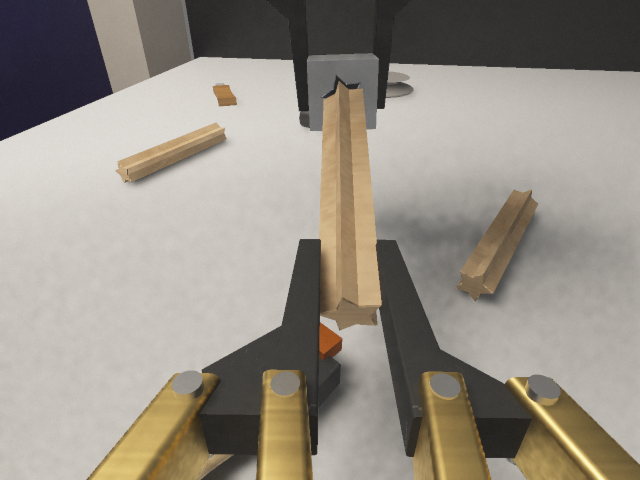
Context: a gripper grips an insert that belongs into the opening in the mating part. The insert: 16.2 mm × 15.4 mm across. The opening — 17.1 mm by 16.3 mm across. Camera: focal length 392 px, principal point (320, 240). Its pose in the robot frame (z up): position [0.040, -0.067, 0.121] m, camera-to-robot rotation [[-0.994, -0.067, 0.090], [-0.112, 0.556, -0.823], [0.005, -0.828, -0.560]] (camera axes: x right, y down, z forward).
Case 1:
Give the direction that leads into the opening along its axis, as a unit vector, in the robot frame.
[0.10, -0.99, -0.07]
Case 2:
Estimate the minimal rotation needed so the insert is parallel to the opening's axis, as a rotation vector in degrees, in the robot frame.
[19, 2, 1]
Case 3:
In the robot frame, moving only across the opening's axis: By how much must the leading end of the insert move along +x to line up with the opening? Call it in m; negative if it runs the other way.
0.0002
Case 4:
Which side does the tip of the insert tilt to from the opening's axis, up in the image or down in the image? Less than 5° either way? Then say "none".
up
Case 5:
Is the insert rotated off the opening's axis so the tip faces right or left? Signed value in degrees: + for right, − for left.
1
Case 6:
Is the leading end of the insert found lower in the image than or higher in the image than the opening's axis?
higher
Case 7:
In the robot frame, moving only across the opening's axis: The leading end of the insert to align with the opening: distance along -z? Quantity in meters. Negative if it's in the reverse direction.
0.0014
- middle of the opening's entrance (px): (342, 96)
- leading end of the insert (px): (344, 99)
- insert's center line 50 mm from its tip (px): (347, 182)
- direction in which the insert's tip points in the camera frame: [0.02, -0.76, 0.65]
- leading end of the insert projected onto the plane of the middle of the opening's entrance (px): (343, 93)
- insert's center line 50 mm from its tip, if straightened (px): (352, 132)
